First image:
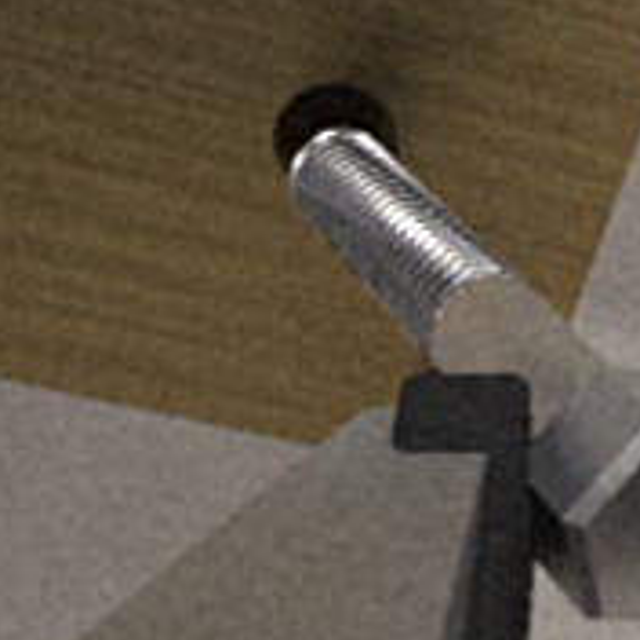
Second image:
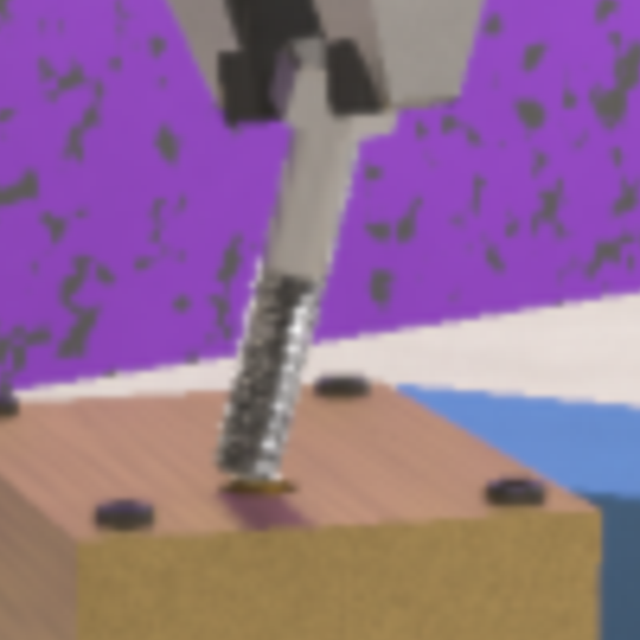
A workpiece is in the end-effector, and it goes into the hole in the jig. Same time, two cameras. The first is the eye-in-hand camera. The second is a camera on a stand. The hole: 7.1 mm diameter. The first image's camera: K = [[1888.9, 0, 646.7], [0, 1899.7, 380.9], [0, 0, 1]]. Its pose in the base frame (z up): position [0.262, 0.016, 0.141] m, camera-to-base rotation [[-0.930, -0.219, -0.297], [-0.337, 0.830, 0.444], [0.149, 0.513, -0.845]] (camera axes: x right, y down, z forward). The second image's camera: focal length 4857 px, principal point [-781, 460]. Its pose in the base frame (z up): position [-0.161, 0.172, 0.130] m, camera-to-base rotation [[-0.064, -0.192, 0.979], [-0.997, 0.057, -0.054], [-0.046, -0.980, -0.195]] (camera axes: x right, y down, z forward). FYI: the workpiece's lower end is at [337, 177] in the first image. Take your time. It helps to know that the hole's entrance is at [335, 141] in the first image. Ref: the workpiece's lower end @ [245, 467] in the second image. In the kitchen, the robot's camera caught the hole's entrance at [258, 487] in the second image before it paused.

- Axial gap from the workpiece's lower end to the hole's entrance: 2 mm
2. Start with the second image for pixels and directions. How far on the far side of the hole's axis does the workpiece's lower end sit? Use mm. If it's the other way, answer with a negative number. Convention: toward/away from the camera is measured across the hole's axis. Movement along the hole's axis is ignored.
-1
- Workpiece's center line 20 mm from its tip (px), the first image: [482, 326]
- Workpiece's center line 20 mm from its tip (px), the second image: [294, 265]
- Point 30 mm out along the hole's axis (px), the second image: [257, 148]
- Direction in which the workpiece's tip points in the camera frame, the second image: [-0.11, 0.87, 0.49]
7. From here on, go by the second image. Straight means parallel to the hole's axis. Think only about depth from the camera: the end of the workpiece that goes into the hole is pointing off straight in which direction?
Away from the camera
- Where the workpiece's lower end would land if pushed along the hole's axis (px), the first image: [336, 162]
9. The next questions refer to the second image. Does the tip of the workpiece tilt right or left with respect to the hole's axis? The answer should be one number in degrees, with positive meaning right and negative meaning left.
-12
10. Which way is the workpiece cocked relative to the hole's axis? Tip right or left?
Left
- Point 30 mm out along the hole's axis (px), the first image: [342, 421]
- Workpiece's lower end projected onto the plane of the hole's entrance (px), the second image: [245, 489]
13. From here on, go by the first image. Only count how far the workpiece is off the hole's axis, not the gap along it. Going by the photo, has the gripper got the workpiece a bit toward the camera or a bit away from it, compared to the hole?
A bit away from the camera, 1 mm.
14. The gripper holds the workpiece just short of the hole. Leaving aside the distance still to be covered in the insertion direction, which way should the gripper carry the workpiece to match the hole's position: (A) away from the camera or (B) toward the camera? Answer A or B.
B
